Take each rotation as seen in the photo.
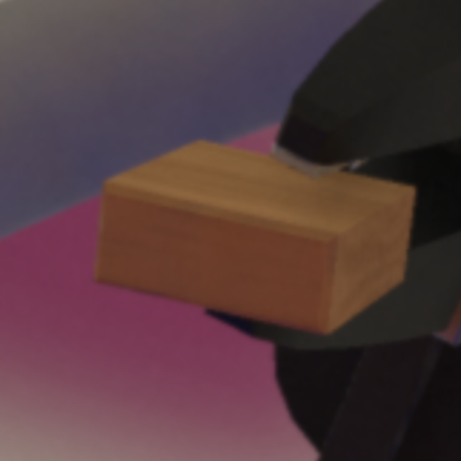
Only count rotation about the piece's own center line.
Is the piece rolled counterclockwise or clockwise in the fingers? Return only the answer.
counterclockwise
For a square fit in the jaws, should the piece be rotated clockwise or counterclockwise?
clockwise
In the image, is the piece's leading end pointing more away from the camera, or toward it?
toward
